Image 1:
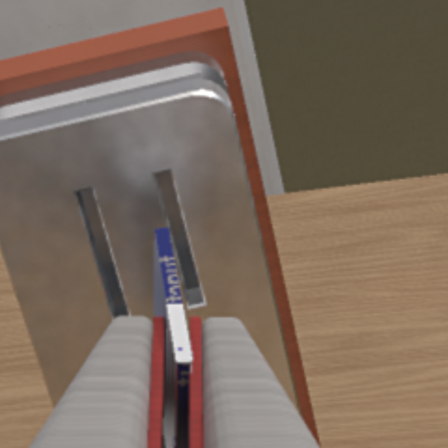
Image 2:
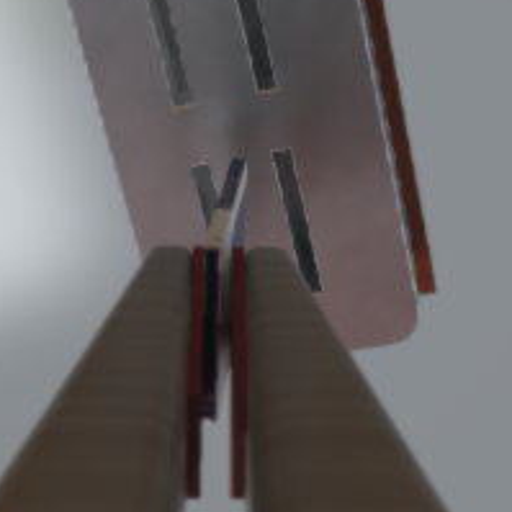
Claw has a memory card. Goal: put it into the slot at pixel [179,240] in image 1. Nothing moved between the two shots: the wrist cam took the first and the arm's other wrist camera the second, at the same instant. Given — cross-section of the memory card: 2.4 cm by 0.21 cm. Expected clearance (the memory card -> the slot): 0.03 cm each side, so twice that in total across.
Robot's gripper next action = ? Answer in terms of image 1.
Swing the memory card's rear end 2.0 degrees left and 5.6 degrees to the near side, pivoting on its leading end. Roll it 13.6 degrees counterclockwise, as seen from its rear end. Shift the memory card 4 mm right and 4 mm to the near side. Then slide it straight in.
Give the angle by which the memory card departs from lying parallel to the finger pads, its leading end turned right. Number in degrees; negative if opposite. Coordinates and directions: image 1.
-6.3
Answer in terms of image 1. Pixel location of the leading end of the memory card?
(160, 293)
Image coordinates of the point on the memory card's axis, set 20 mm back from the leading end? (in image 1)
(173, 374)
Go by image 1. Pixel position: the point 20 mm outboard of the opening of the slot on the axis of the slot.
(188, 304)
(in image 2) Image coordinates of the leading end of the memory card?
(237, 236)
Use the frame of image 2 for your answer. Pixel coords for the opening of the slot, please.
(217, 237)
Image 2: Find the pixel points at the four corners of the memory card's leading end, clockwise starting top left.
(232, 158), (247, 158), (242, 312), (228, 311)
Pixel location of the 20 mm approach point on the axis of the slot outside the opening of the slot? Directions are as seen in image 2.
(207, 306)
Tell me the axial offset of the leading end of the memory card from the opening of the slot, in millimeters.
8 mm
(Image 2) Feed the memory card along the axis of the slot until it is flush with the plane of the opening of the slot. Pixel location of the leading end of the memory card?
(240, 210)
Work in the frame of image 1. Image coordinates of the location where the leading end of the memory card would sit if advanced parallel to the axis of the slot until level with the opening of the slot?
(158, 267)
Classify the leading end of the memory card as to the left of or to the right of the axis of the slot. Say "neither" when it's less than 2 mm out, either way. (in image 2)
Right
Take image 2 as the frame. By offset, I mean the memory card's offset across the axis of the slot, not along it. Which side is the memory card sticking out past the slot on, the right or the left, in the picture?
right
